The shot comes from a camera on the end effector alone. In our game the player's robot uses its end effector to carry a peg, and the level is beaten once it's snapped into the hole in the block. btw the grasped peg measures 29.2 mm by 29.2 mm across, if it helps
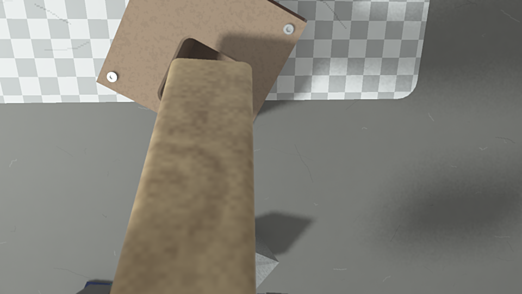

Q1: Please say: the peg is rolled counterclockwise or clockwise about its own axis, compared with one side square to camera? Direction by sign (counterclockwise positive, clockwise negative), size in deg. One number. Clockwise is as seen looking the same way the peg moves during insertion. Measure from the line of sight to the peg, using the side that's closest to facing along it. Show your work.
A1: Across its tip, its midline runs from x=176, y=90 to x=246, y=94
Square to the camera, that would run from x=176, y=87 to x=246, y=96
So it's rolled about 5° counterclockwise
Final answer: 5

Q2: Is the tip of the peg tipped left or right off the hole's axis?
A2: left

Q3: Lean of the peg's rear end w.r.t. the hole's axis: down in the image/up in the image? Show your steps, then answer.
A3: Tip at x=211, y=92
50 mm back along its center line: x=200, y=191
If it were straight, that would be at x=189, y=128
The difference has a component of 68.4 px down in the image
At about 3.39 px/mm, that's 68.4 / 3.39 = 20.2 mm
Its rear end leans asin(20.2 / 50) = 24° that way, so its tip points up in the image
Final answer: down

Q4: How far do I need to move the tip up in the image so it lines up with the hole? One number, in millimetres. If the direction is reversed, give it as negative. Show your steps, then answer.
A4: Tip at x=211, y=92, hole at x=203, y=83
Gap along the axis ≈ 17.2 mm
Pushed straight in, it lands at x=216, y=84
Its miss has a component of 0.7 px down in the image
Scale that way ≈ 2.37 px/mm
Offset = 0.7 / 2.37 = 0.3 mm
Final answer: 0.3

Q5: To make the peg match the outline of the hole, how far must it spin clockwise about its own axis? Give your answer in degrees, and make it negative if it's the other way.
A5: 24

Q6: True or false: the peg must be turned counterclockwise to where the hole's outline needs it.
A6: False
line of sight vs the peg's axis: 35°
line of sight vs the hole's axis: 13°
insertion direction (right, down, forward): [0.00, -0.32, 0.95]
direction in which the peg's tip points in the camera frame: [-0.03, -0.68, 0.74]
